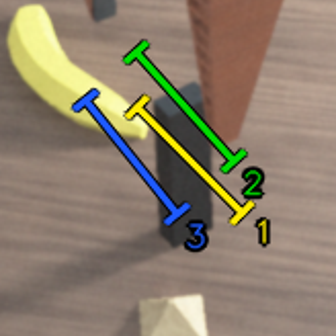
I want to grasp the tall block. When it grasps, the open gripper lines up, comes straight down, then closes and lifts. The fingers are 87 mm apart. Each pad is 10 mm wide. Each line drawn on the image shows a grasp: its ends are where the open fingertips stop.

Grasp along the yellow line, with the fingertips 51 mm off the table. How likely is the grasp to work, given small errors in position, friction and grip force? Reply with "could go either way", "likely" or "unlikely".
likely
